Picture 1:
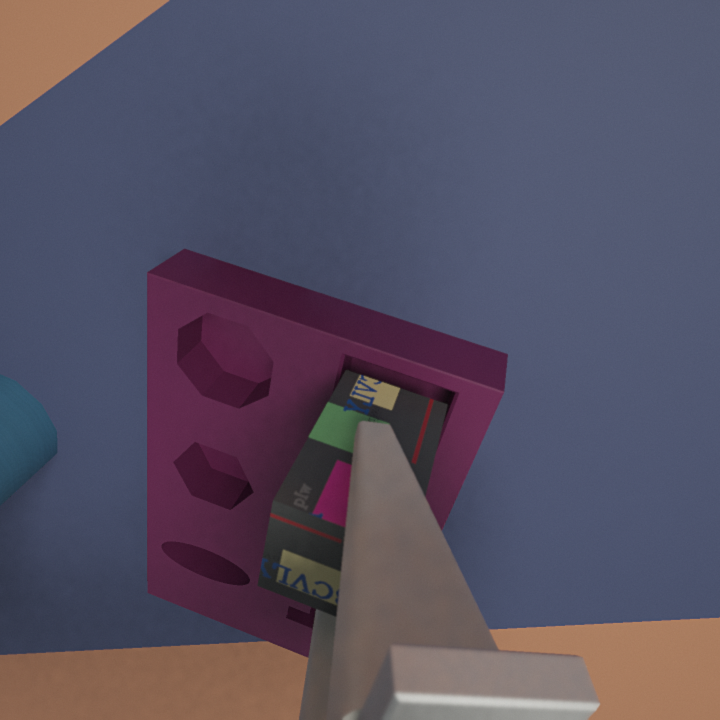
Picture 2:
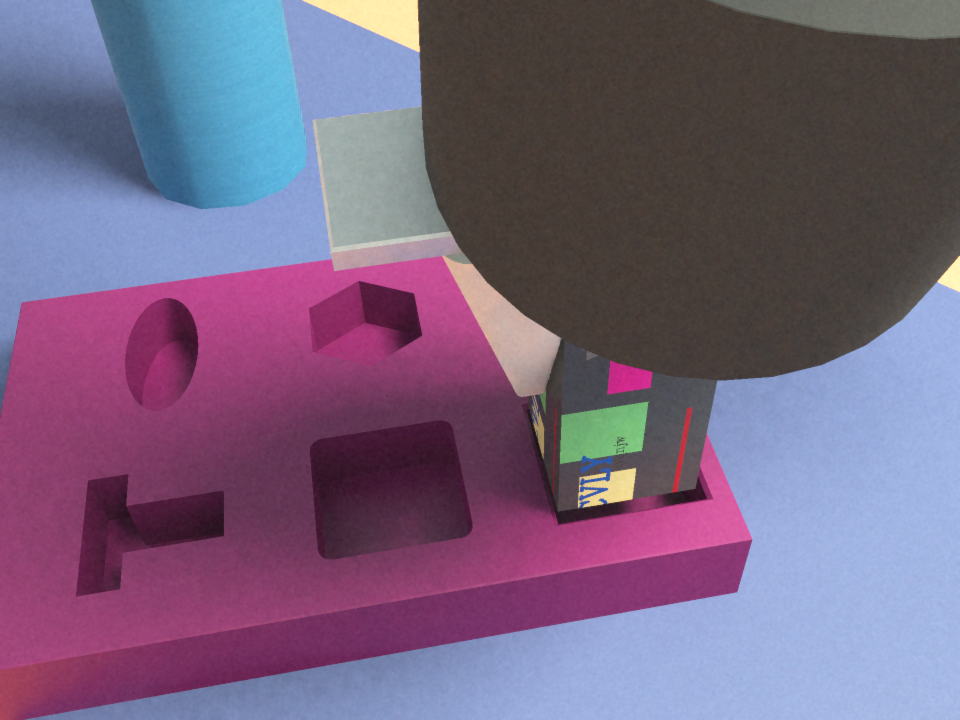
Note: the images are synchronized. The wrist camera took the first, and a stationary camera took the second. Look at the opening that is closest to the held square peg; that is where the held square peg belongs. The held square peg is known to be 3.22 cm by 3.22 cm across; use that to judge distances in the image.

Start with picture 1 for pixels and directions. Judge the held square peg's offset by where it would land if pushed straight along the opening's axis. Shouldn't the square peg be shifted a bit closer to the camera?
Yes
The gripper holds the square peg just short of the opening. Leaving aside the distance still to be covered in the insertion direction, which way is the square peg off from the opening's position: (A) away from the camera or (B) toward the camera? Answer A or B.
A
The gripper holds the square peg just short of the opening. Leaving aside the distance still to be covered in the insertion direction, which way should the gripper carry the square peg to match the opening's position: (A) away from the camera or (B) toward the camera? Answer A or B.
B
